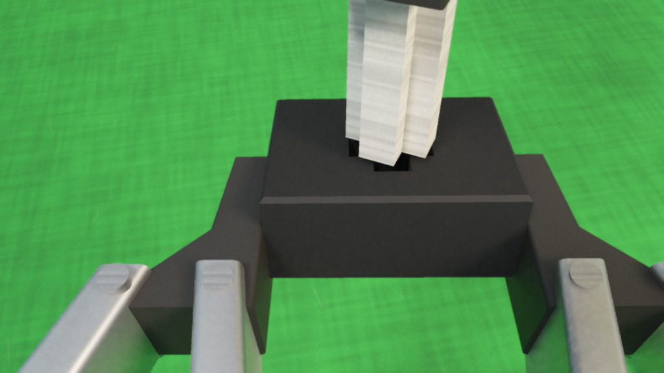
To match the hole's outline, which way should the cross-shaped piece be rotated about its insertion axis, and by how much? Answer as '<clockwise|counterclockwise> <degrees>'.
counterclockwise 23
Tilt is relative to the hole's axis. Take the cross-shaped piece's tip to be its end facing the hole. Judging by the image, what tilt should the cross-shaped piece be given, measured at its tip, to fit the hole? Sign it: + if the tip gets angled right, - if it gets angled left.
2°
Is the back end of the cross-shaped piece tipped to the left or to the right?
right
